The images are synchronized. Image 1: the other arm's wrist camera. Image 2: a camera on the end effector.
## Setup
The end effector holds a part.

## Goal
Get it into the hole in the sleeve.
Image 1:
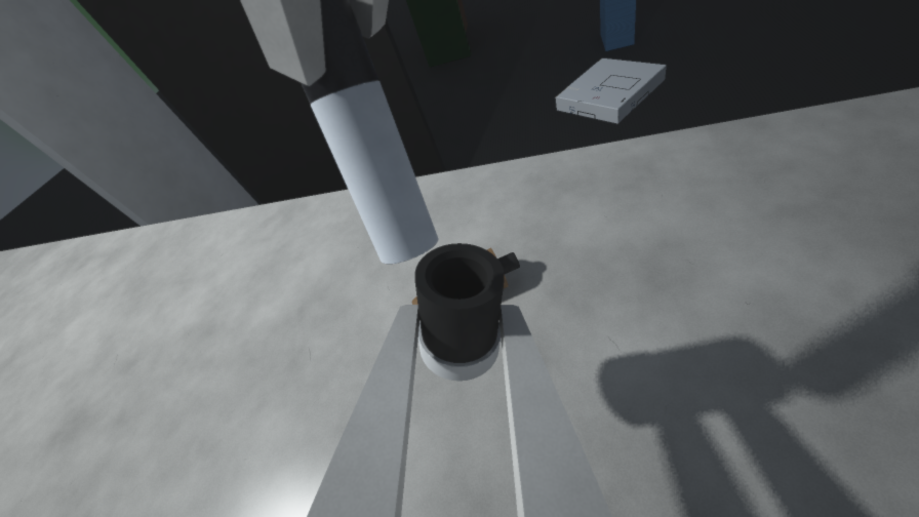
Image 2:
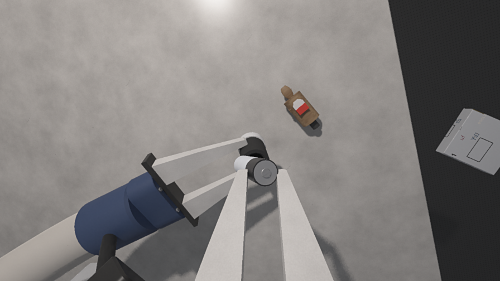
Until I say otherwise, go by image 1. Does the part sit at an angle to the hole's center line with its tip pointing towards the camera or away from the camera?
Towards
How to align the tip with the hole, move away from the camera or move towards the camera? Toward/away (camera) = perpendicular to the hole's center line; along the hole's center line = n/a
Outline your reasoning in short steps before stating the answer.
Image 1: tip at x=409, y=249, hole at x=459, y=273
Image 2: tip at x=243, y=165, hole at x=255, y=162
Let g be the gap along the axis, d the offset away from image 1's camera, and s the offset to the right in image 1
s ≈ -15.5 mm
In image 1 it looks 7.0 mm out along the axis: 0.69 g + 0.73 d + 0.06 s = 7.0
In image 2 it looks -12.2 mm across the axis (right is positive): 0.95 d + 0.31 s = -12.2
Solving: g = 19.7 mm, d = -7.8 mm
=> Away
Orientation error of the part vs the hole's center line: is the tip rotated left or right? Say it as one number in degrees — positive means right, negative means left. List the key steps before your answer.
Tip at x=409, y=249
50 mm back along its center line: x=336, y=72
If it were straight, that would be at x=387, y=71
The difference has a component of 63.3 px left
At about 4.47 px/mm, that's 63.3 / 4.47 = 14.2 mm
Its back end leans asin(14.2 / 50) = 16° that way, so its tip points right
=> +16
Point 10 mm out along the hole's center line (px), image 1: x=459, y=252
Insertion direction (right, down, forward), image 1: [0.00, 0.71, 0.70]
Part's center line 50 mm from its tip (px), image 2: x=258, y=170
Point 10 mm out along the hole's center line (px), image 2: x=256, y=167
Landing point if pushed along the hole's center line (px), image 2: x=241, y=155
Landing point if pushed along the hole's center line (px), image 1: x=415, y=293
